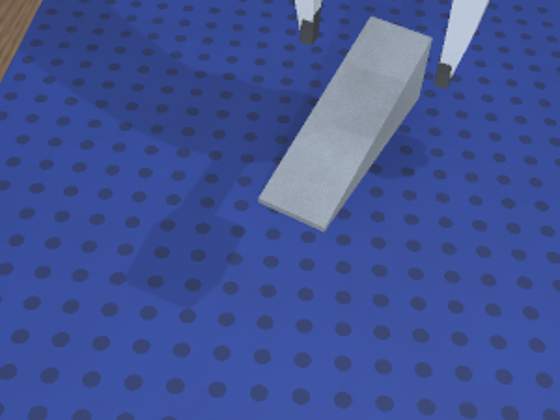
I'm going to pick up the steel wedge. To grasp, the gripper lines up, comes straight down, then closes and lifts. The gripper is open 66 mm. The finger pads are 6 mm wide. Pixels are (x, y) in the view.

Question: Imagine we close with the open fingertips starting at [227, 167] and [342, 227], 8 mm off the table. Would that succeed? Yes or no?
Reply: No
